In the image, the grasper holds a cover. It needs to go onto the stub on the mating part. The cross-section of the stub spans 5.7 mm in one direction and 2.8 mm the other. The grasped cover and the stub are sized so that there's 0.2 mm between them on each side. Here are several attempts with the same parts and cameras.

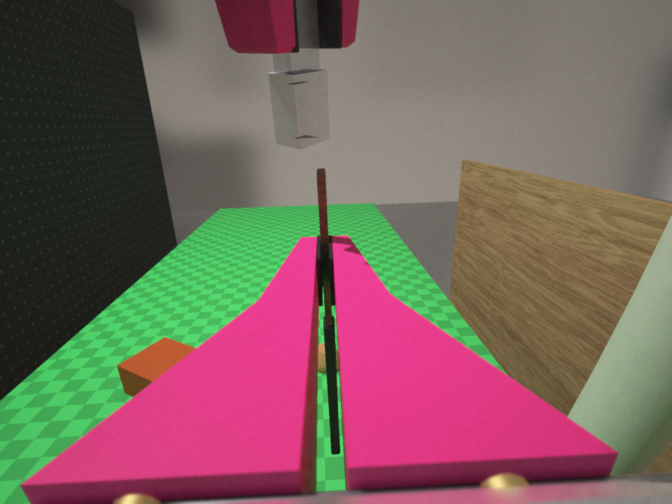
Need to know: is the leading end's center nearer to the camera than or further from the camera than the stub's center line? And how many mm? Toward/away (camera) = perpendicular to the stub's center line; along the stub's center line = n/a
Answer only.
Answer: 0.0 mm
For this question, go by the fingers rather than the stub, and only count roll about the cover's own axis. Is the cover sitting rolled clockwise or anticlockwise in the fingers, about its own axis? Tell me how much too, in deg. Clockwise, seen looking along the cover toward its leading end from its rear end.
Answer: 0.0°
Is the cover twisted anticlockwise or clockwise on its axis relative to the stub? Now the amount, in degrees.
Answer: 40.6° clockwise
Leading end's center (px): (303, 141)
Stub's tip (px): (320, 170)
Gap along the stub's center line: 9.2 mm

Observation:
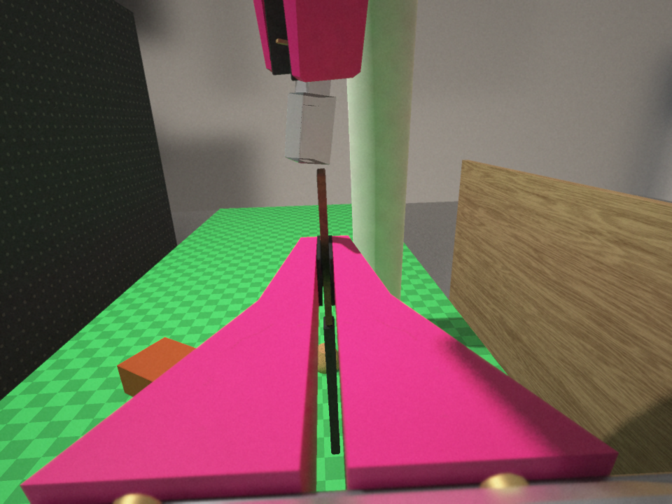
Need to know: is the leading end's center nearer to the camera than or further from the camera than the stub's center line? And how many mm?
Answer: 0.6 mm further
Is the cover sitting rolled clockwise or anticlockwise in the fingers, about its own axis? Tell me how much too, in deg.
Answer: 0.8° clockwise
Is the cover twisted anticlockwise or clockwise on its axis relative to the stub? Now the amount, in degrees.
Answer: 23.7° anticlockwise
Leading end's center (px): (306, 160)
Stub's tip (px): (320, 170)
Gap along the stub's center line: 3.2 mm
